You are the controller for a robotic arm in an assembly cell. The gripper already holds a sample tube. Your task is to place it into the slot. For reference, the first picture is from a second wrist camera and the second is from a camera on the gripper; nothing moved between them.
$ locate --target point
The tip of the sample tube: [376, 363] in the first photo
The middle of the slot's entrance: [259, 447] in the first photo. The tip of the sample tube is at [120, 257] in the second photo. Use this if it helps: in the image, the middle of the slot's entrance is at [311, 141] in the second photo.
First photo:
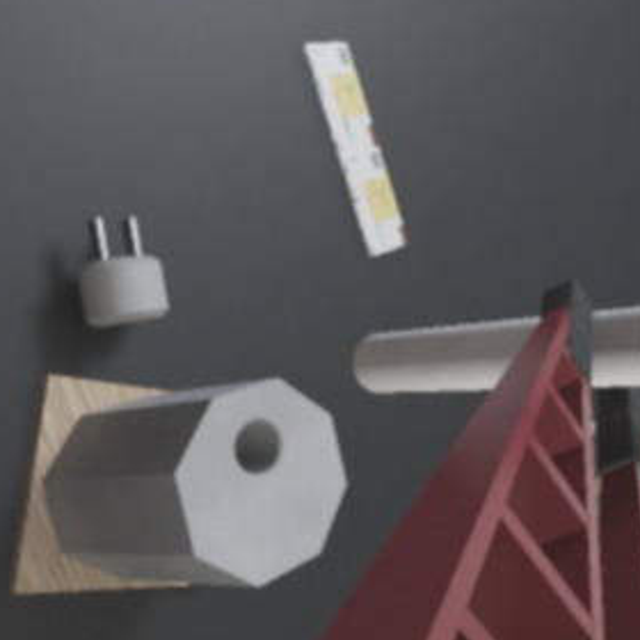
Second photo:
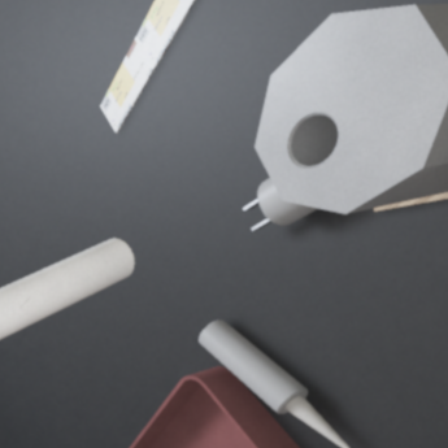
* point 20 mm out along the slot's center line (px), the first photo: [300, 444]
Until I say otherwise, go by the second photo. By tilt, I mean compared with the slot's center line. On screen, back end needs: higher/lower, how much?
Higher, 10°
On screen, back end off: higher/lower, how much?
Lower, 10°
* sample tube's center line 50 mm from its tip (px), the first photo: [506, 354]
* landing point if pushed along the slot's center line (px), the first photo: [187, 388]
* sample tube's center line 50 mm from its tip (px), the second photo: [7, 310]
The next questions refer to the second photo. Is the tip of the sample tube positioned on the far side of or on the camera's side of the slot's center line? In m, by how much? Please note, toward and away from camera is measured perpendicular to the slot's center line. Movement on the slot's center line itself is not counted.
far side, 0.0134 m
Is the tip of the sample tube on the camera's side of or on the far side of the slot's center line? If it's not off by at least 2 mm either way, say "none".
far side
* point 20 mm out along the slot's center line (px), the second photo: [272, 146]
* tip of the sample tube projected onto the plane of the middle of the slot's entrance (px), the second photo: [280, 224]
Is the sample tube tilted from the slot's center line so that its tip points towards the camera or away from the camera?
away
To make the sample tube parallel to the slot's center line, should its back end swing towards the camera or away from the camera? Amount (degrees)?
away, 6 degrees
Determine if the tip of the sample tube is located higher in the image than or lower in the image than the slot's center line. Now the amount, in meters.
lower, 0.0288 m
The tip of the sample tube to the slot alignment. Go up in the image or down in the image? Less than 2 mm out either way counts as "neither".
up
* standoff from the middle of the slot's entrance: 0.0793 m
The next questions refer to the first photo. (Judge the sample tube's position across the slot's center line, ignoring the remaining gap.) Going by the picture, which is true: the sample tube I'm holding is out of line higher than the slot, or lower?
higher
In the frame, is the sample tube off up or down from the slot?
up
